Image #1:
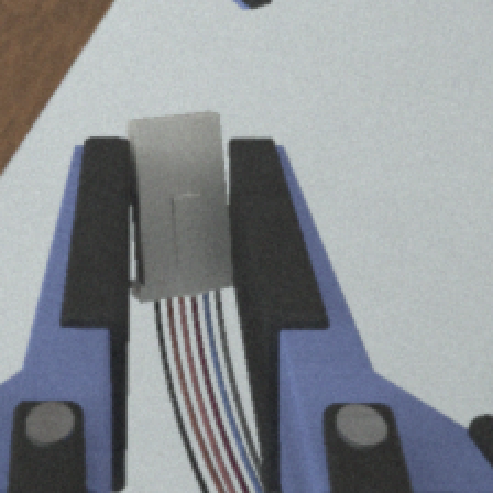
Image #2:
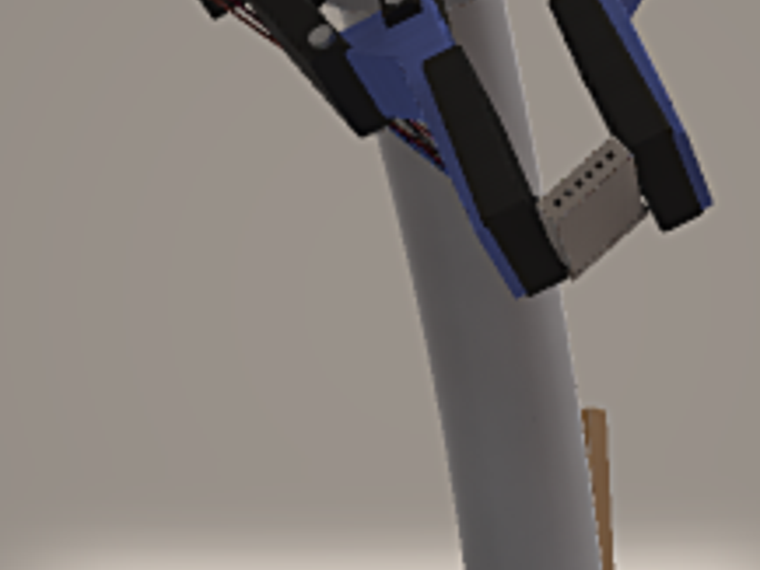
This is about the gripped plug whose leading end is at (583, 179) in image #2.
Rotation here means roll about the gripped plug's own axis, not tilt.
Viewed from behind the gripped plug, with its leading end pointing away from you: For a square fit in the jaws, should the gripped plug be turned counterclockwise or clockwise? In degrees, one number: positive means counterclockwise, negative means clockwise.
19
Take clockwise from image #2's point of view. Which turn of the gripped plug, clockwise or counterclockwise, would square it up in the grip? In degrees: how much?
clockwise, 19°
